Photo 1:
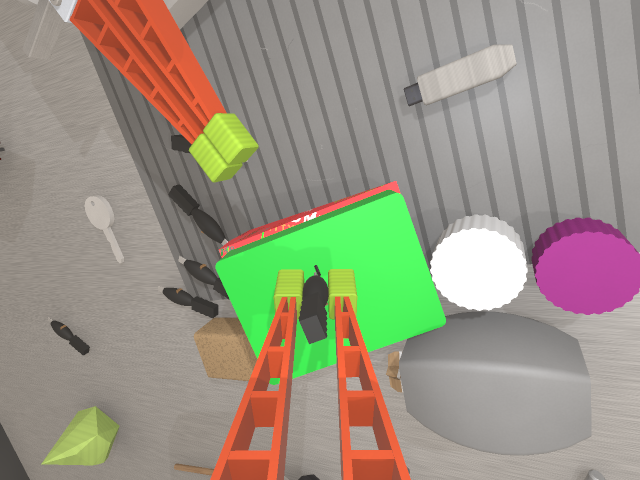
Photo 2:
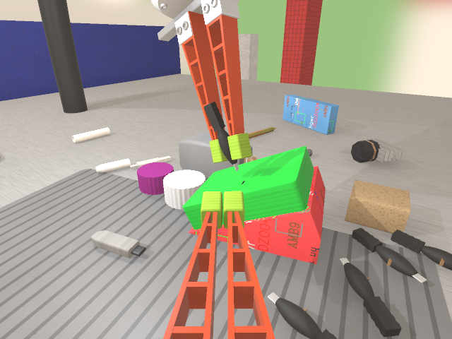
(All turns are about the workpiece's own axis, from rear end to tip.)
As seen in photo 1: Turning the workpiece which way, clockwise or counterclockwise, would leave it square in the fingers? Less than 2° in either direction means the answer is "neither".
Clockwise
